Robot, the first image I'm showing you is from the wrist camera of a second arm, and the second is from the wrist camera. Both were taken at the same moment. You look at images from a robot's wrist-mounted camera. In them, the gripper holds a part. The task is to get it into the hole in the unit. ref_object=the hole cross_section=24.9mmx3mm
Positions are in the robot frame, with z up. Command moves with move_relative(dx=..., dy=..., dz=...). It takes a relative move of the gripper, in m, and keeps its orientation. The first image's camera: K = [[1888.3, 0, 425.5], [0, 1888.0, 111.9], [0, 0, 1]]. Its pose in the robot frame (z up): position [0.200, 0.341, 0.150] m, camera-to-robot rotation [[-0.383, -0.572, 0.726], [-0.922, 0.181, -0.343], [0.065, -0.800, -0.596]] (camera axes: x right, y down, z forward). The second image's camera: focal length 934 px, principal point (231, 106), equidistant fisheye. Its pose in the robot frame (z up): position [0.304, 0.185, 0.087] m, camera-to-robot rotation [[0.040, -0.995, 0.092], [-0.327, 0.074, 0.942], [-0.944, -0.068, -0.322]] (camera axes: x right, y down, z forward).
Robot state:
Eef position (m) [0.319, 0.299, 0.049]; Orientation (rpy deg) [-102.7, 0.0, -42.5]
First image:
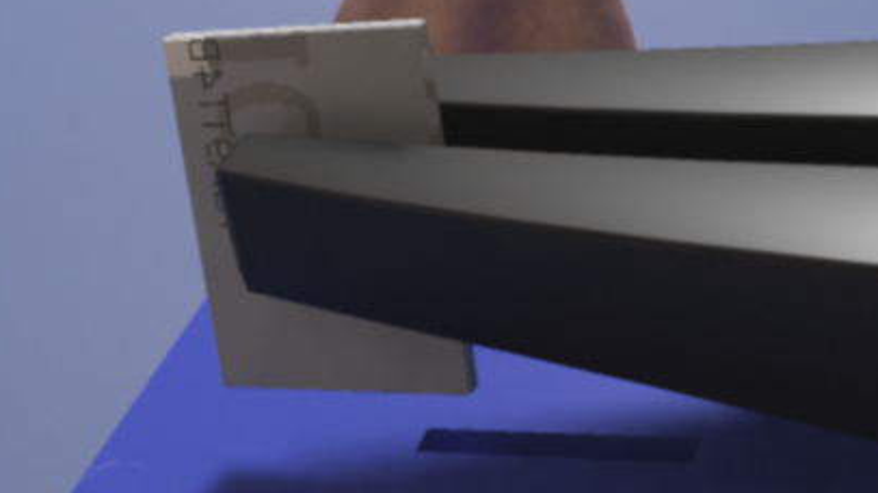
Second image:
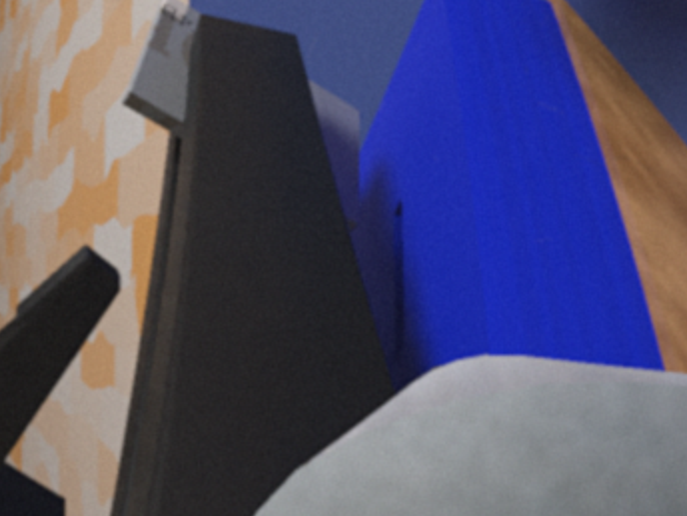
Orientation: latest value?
[-102.7, 0.0, -42.5]

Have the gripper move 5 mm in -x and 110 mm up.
move_relative(dx=-0.005, dy=0.000, dz=0.110)
